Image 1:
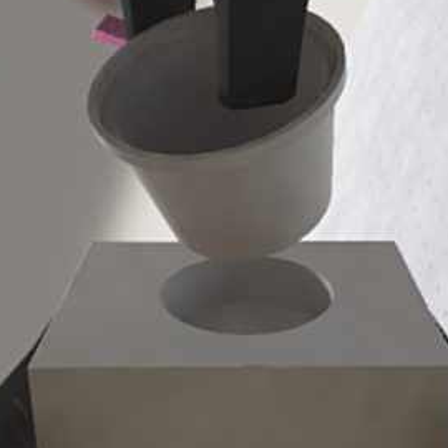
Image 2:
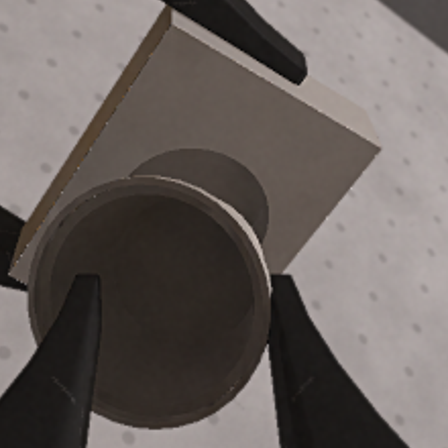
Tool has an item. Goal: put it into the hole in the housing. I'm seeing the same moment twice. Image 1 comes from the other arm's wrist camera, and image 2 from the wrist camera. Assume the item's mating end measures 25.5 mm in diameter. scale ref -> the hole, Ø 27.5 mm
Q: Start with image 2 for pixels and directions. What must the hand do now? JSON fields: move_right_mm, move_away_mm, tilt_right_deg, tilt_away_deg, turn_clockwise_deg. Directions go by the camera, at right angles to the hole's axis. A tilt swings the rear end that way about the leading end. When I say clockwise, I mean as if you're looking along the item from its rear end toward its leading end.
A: {"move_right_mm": 0.9, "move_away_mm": 0.2, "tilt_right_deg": 14, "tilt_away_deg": 23, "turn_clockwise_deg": 0}
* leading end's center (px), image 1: (248, 196)
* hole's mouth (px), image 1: (246, 290)
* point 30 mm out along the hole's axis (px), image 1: (246, 106)
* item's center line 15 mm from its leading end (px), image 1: (227, 119)
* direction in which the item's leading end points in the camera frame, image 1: [0.20, 0.70, 0.69]
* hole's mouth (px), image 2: (191, 217)
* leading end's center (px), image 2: (186, 270)
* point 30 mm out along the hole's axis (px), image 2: (192, 325)
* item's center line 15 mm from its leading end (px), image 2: (160, 290)
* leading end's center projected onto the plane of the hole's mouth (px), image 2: (186, 217)
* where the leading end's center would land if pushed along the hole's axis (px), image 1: (248, 293)

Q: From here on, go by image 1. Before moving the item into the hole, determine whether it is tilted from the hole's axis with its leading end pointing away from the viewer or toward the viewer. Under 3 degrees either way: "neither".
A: away

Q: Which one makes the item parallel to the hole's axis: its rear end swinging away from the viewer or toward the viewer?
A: away
